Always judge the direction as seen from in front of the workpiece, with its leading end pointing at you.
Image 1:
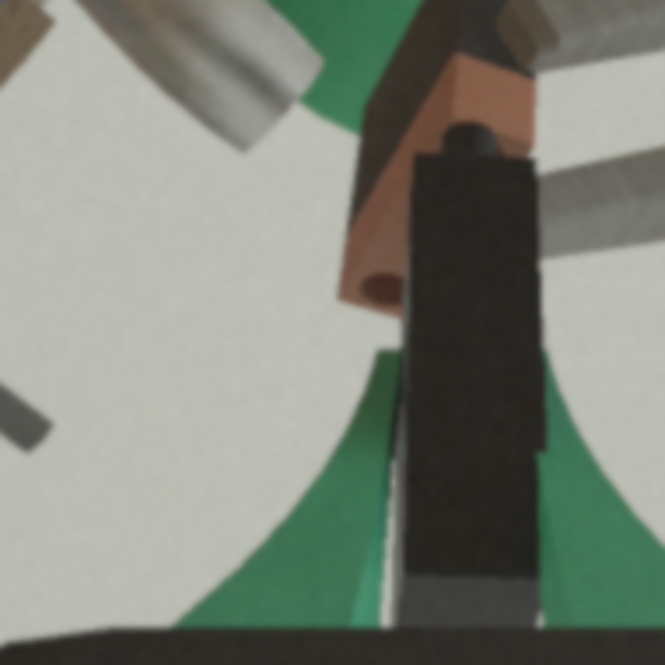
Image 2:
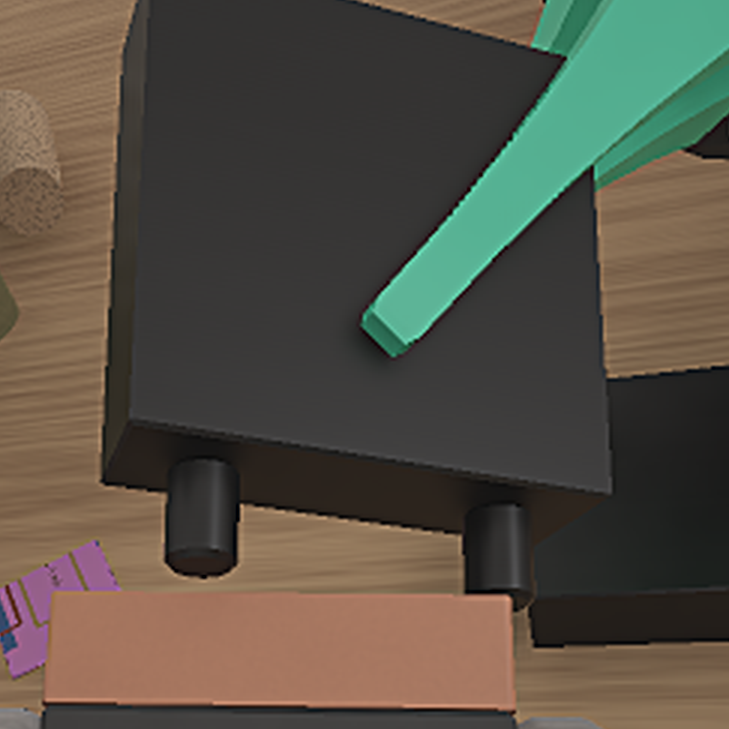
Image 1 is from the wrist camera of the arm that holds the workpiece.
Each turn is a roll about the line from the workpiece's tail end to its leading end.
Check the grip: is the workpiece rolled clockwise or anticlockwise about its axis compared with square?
anticlockwise
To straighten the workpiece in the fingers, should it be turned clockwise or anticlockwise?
clockwise
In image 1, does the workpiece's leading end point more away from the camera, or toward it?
away
